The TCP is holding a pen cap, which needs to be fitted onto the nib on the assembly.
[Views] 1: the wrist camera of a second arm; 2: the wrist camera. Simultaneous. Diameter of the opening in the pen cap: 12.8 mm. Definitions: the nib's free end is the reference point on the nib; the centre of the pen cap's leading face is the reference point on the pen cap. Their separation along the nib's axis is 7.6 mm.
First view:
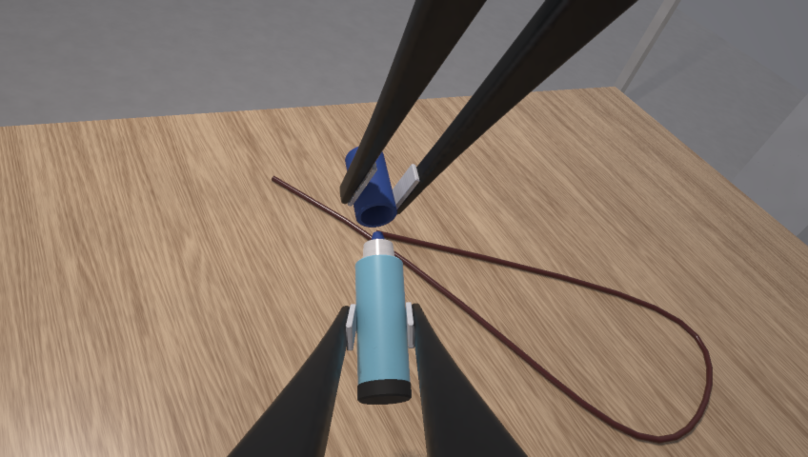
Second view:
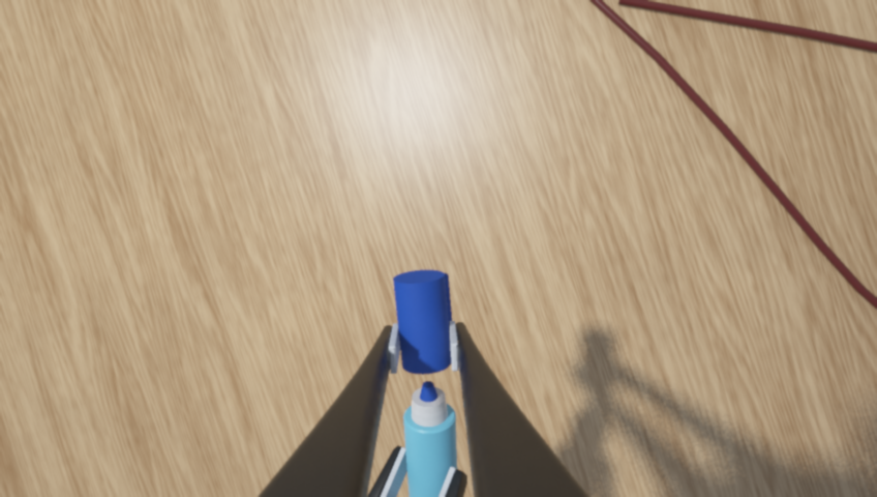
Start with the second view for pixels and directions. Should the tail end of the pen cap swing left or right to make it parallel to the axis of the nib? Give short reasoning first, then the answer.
Leading end at (427,364)
20 mm back along its center line: (421,305)
If it were straight, that would be at (424,310)
The difference has a component of 2.7 px left
At about 3.17 px/mm, that's 2.7 / 3.17 = 0.9 mm
Its tail end leans asin(0.9 / 20) = 3° that way, so its leading end points right
Final answer: Right

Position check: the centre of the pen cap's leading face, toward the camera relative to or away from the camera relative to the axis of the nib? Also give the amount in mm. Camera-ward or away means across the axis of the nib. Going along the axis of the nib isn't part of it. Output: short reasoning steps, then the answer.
The second view: leading end at (427,364), nib at (428,384)
The first view: leading end at (376,215), nib at (377,233)
Let g be the gap along the axis, d the offset away from the second view's camera, and s the offset to the right in the second view
s ≈ 0.0 mm
In the second view it looks 6.3 mm out along the axis: 0.81 g + 0.58 d = 6.3
In the first view it looks 6.9 mm out along the axis: 0.9 g - 0.37 d - 0.22 s = 6.9
Solving: g = 7.7 mm, d = 0.1 mm
Final answer: Away, 0.1 mm

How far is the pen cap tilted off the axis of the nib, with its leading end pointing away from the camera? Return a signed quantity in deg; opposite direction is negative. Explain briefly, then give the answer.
Leading end at (427,364)
20 mm back along its center line: (421,305)
If it were straight, that would be at (424,310)
The difference has a component of 6.0 px away from the camera
At about 1.54 px/mm, that's 6.0 / 1.54 = 3.9 mm
Its tail end leans asin(3.9 / 20) = 11° that way, so its leading end points toward the camera
Final answer: -11
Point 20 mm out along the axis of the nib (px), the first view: (375,187)
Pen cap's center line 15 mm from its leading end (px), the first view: (370,185)
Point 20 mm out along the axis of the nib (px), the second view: (425,331)
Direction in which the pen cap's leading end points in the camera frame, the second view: [0.09, 0.97, 0.21]
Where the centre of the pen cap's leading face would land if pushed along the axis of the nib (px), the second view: (428,384)
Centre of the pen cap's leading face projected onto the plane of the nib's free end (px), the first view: (377,233)
